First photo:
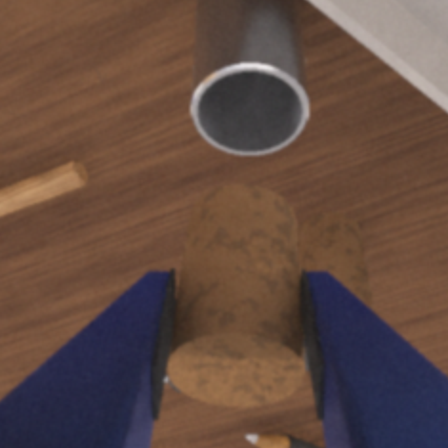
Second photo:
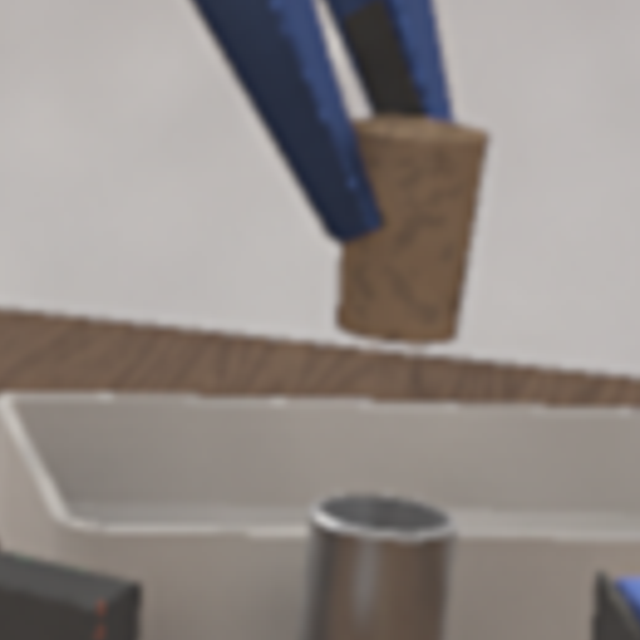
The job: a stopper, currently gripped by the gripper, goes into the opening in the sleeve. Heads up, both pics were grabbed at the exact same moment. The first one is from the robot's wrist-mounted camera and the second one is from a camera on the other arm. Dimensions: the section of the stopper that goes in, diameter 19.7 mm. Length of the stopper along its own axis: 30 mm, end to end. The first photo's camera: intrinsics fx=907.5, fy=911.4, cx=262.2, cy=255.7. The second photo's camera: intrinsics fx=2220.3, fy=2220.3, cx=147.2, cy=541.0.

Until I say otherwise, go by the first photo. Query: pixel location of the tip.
[242, 221]
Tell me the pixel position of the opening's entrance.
[250, 113]
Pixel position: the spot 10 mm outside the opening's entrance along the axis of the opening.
[250, 148]
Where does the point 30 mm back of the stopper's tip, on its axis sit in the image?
[235, 371]
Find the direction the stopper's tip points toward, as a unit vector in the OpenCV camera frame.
[0.02, -0.78, 0.63]
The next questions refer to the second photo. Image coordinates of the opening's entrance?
[384, 513]
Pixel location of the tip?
[396, 330]
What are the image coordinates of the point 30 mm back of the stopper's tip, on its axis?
[417, 129]
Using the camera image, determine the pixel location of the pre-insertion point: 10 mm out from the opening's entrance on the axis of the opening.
[391, 450]
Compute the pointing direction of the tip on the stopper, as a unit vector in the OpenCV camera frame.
[-0.07, 0.94, 0.33]
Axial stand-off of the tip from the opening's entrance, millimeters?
29 mm
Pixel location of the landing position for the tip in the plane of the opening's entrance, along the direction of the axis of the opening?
[376, 514]
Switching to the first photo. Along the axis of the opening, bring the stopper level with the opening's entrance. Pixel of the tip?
[242, 111]
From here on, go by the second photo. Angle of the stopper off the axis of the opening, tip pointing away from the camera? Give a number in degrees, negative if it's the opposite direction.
3
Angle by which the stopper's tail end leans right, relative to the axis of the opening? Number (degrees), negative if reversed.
0
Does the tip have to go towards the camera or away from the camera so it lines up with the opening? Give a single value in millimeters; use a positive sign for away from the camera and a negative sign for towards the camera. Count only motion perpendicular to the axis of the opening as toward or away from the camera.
1
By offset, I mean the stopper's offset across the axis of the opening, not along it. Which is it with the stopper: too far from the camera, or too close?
Too close to the camera, 1 mm.
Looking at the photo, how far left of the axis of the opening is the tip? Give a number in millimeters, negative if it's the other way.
1
